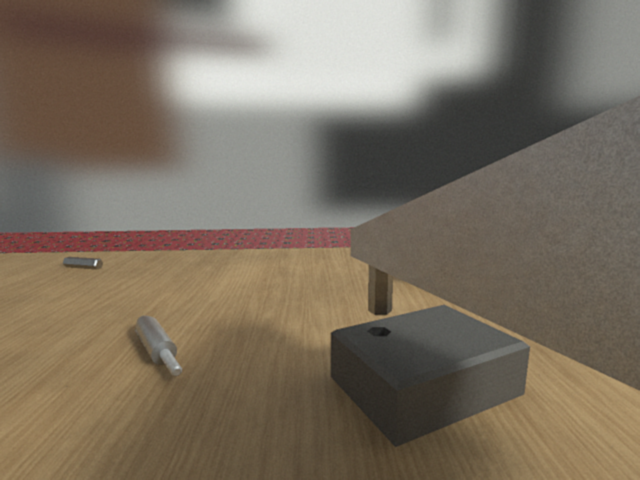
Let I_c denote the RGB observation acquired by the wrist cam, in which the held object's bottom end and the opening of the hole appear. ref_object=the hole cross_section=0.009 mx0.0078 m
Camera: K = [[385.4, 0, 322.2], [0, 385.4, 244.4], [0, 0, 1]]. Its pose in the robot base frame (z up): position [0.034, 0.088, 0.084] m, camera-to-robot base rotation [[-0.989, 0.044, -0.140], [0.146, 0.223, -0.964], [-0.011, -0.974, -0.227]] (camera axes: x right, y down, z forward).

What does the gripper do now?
It's lined up and straight, so slide it straight in.
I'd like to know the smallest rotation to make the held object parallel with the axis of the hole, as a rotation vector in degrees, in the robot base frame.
[0, 0, 0]
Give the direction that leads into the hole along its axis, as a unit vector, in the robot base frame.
[0.00, 0.00, -1.00]
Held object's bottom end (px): (379, 311)
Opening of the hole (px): (379, 331)
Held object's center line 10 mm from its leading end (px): (380, 285)
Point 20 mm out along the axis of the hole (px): (380, 279)
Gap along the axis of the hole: 7.7 mm
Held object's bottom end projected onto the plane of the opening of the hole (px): (379, 331)
